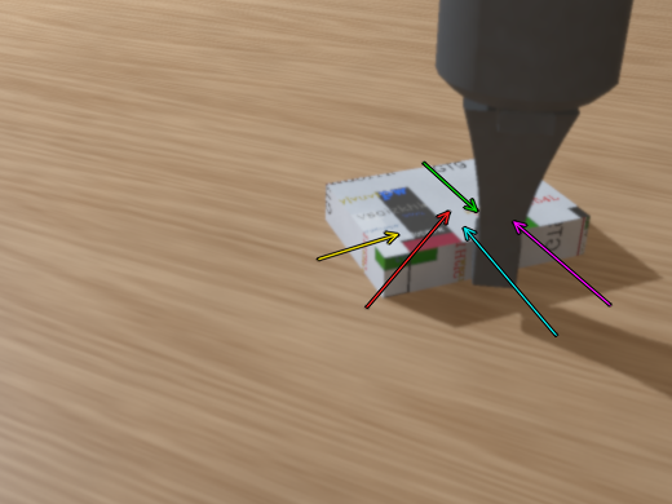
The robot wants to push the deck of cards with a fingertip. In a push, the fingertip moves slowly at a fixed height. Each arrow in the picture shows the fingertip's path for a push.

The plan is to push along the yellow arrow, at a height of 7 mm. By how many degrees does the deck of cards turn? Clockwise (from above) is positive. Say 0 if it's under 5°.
0
